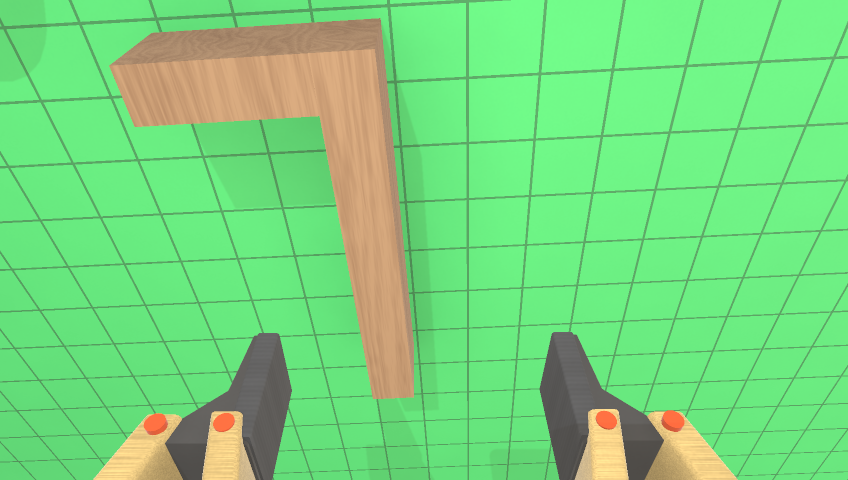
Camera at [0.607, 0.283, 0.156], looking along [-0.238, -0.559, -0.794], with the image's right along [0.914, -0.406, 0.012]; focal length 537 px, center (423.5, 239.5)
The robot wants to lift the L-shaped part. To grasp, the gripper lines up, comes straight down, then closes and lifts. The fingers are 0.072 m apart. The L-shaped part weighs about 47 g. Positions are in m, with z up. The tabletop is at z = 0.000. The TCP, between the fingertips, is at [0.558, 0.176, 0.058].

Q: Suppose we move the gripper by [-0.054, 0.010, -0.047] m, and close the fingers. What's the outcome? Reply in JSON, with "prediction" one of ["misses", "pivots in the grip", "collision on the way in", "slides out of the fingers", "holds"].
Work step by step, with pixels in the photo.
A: Open fingertips: [168, 284] and [368, 284]
Their height above the table: 0.011 m
Way in: a finger hits the L-shaped part at [370, 338].
Answer: {"prediction": "collision on the way in"}
